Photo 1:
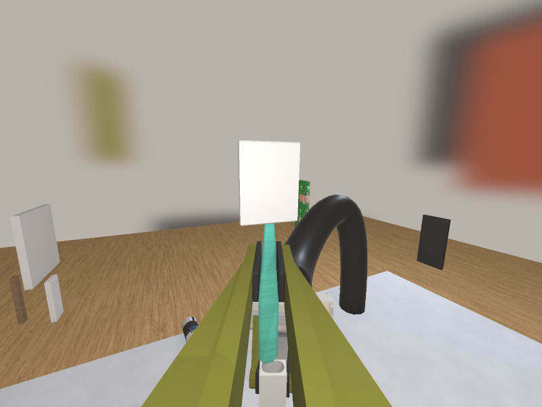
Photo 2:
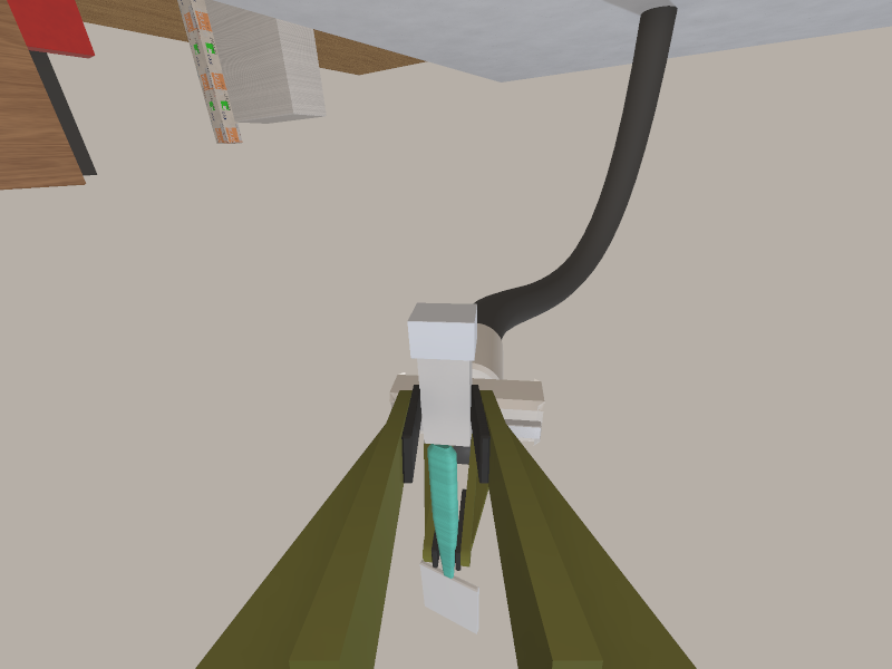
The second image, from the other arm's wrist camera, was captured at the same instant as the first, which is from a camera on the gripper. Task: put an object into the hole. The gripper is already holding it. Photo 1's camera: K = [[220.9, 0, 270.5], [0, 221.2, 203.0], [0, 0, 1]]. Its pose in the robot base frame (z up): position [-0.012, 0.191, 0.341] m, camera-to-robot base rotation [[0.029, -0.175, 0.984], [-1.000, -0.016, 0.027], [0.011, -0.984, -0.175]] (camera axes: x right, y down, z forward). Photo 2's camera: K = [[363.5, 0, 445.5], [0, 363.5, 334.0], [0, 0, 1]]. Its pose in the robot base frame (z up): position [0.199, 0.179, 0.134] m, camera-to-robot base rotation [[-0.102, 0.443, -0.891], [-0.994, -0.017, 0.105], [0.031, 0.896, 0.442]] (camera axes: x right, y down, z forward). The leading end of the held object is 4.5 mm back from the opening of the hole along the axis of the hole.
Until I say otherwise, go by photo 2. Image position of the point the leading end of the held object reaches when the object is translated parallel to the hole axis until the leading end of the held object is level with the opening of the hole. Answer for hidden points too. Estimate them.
(440, 434)
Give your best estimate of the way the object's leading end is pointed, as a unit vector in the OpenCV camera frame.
[-0.03, -0.88, -0.47]
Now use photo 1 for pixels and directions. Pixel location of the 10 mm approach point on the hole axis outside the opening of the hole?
(273, 352)
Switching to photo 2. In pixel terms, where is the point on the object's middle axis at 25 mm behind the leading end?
(443, 490)
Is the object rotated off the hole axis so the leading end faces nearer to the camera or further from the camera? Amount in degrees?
0°
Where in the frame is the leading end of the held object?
(441, 443)
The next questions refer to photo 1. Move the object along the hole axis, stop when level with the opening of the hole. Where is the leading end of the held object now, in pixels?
(268, 366)
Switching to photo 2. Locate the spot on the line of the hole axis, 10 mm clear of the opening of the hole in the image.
(449, 455)
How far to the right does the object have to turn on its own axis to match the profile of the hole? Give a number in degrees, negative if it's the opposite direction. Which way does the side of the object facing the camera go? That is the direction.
+18
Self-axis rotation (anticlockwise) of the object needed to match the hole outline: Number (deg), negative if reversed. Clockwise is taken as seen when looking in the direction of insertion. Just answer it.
-18
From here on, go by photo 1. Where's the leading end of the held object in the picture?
(268, 360)
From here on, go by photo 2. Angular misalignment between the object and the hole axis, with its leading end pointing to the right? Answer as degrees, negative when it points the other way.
0
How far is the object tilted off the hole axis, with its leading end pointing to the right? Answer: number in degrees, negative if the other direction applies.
0
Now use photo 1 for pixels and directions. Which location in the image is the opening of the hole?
(272, 366)
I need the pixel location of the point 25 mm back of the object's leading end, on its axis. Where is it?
(268, 323)
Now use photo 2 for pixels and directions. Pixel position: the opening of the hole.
(448, 435)
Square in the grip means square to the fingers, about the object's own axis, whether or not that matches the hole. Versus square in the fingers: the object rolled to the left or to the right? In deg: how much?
18° left
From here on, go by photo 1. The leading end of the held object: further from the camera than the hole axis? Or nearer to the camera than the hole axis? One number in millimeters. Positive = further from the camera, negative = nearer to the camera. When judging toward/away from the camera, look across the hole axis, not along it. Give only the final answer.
0
